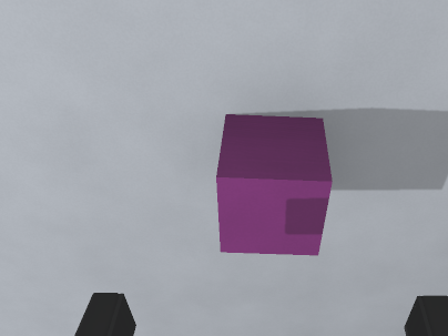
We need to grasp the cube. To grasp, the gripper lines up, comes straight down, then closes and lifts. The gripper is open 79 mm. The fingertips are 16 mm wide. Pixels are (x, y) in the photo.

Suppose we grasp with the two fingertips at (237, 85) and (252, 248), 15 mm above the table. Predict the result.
It's held firmly, and lifts cleanly.
